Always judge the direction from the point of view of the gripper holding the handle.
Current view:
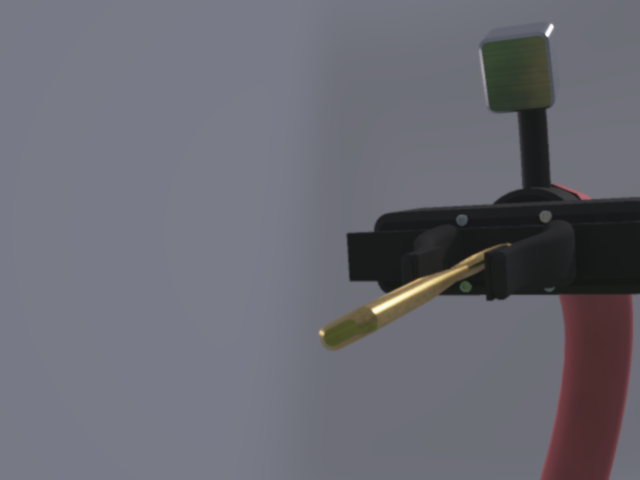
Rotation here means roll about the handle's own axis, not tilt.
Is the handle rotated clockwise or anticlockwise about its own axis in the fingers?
clockwise
